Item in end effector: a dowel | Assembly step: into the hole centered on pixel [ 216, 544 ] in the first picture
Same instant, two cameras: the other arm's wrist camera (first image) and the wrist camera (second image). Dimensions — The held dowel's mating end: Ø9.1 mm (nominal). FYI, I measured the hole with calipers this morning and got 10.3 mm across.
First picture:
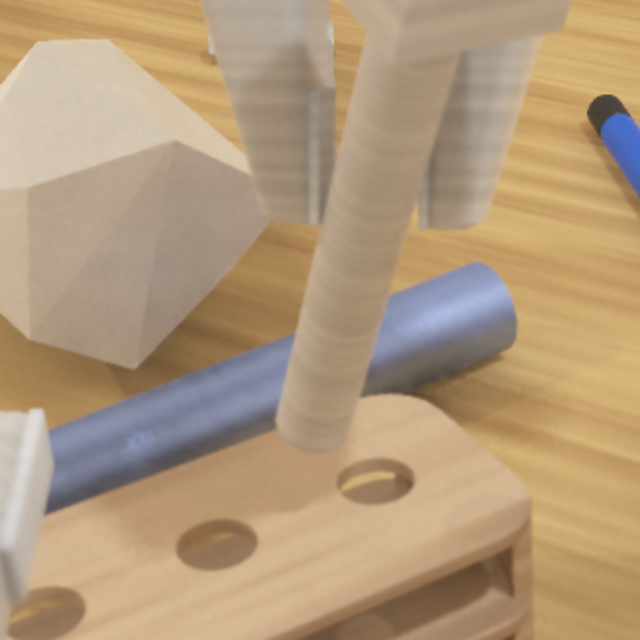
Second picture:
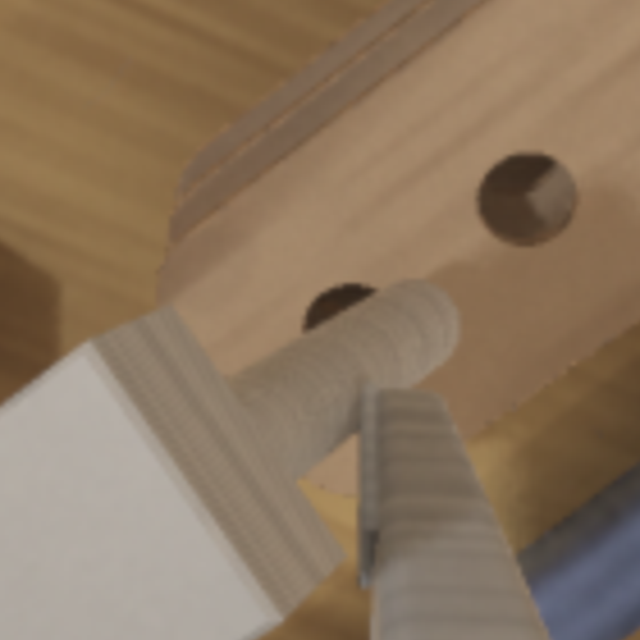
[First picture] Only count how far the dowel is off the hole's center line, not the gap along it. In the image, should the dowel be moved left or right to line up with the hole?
Left
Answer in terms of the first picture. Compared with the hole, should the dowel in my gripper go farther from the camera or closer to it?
It should go closer to the camera.
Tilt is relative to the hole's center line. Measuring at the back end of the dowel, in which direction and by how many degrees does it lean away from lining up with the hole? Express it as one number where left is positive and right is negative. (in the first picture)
-12°
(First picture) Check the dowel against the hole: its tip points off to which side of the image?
Left
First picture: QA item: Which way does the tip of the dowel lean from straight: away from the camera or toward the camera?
The tip leans 19° away from the camera.
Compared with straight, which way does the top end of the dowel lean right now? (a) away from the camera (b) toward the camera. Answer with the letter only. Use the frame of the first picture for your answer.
b
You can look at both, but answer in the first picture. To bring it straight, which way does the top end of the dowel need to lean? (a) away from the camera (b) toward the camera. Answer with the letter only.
a
